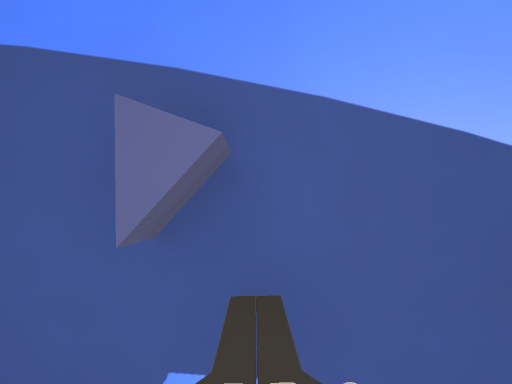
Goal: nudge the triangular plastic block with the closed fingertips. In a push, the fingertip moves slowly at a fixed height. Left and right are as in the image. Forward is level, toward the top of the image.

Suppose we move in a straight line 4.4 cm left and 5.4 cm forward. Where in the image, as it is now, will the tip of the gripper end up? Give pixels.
[140, 173]

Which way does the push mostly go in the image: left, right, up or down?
up

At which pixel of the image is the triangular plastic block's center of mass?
[167, 165]

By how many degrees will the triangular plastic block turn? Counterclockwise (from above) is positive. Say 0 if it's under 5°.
-57

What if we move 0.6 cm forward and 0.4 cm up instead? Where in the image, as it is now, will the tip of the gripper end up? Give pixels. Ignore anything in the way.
[256, 304]

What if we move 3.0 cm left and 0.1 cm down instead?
[174, 317]
